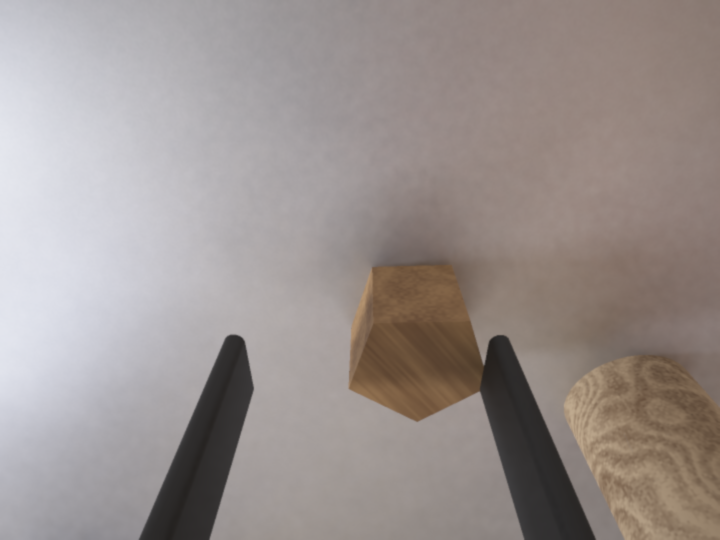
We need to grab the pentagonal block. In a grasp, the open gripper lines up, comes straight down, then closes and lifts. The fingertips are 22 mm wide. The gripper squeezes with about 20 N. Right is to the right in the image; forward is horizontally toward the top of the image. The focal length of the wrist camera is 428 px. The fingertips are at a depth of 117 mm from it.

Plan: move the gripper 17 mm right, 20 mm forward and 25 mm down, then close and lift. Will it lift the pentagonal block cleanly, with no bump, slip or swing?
Yes.

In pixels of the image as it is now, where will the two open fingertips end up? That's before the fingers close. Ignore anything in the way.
[315, 257] and [530, 257]

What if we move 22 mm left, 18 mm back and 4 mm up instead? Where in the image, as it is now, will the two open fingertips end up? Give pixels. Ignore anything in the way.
[180, 420] and [402, 421]

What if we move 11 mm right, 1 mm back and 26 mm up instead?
[271, 449] and [558, 451]

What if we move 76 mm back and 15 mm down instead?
[284, 479] and [445, 481]
